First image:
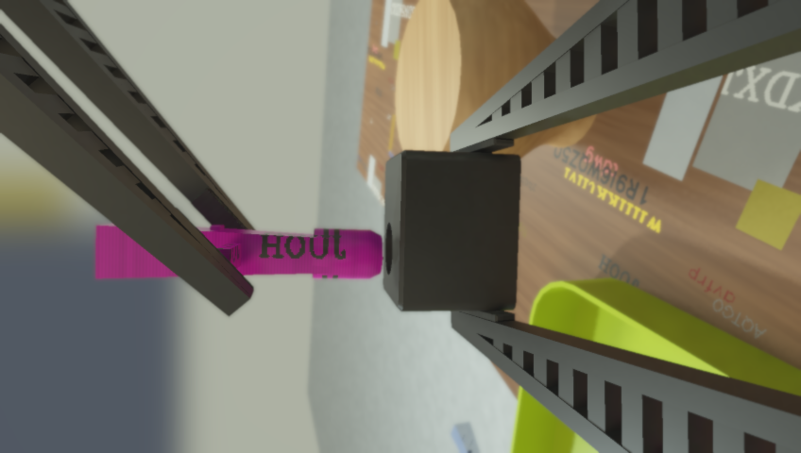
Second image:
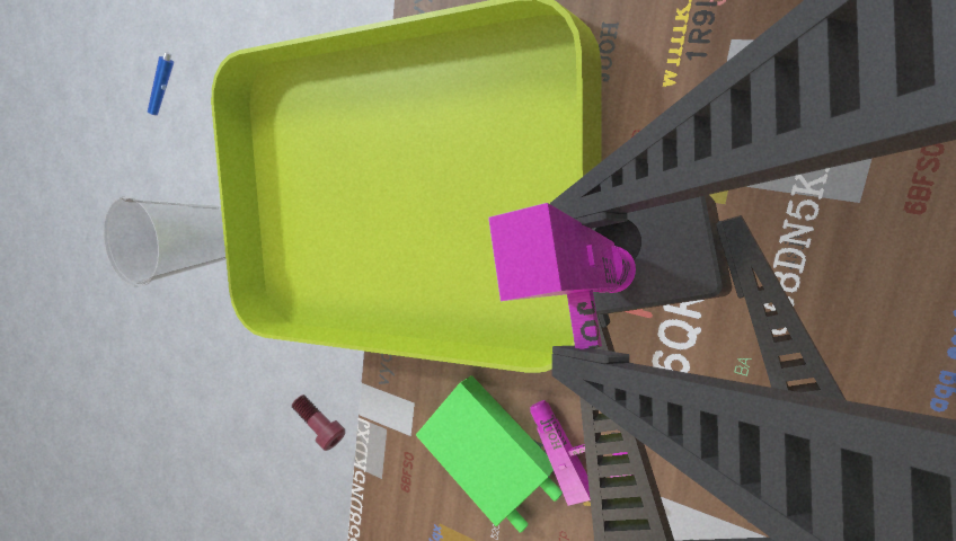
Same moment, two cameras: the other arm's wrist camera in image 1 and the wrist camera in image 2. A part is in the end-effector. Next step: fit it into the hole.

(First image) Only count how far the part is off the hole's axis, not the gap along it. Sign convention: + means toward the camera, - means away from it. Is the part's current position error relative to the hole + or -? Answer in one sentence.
The error is +.

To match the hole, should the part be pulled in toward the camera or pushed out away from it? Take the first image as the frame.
Pushed out

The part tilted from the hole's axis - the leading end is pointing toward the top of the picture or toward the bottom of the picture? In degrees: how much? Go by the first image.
1 deg down

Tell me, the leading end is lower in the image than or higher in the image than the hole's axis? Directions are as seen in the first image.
lower

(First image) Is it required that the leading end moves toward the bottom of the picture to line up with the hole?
no
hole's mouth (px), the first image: (388, 248)
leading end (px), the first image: (380, 254)
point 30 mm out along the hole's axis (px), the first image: (254, 247)
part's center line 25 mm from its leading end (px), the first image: (261, 251)
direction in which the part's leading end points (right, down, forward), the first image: [0.99, 0.03, 0.15]
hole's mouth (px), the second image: (615, 242)
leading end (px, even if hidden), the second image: (614, 270)
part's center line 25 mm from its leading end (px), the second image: (582, 263)
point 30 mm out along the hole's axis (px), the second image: (574, 230)
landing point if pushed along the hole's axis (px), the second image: (617, 270)
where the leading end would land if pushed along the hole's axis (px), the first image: (392, 254)
